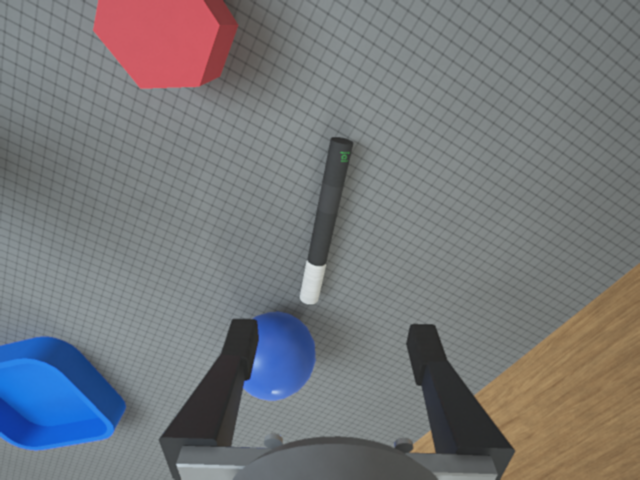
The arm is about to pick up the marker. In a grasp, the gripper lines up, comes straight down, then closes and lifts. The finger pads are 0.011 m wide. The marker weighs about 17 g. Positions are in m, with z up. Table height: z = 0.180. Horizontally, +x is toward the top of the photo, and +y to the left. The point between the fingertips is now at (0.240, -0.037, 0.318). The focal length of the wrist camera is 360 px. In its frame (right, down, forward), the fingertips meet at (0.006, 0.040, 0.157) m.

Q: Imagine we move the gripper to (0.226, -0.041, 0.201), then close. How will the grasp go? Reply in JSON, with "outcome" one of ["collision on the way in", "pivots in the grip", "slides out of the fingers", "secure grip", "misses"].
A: {"outcome": "misses"}
